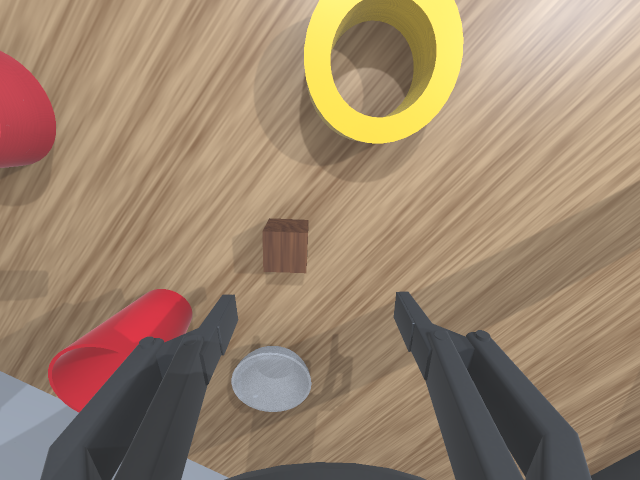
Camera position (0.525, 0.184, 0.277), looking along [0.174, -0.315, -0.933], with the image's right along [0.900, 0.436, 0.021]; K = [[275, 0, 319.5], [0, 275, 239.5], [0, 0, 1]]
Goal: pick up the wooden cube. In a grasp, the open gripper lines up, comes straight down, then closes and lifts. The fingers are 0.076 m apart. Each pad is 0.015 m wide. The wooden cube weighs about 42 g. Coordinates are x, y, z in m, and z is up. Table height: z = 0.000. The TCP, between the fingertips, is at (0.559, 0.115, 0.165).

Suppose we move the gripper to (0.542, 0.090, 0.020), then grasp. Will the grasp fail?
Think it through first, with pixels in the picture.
Open fingertips: (249, 234) and (326, 233)
Their height above the table: 0.020 m
Way in: clear.
The fingers overlap it by 0.021 m from their tips.
Width at the pads: 0.041 m
Once gripped, the pads press on it head-on.
Weight: about 42 g
Center of mass: (287, 244), 0.011 m horizontally from the middle of where it's gripped
The pads can hold that.
Answer: No.

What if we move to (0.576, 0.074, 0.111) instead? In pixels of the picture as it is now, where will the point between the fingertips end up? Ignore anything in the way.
(312, 315)

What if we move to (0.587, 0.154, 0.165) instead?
(409, 262)

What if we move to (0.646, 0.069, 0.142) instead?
(404, 386)

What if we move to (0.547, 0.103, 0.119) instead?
(290, 272)

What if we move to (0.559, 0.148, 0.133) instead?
(341, 227)

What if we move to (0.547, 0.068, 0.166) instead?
(256, 368)

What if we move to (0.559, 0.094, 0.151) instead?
(299, 321)

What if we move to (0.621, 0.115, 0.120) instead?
(399, 300)
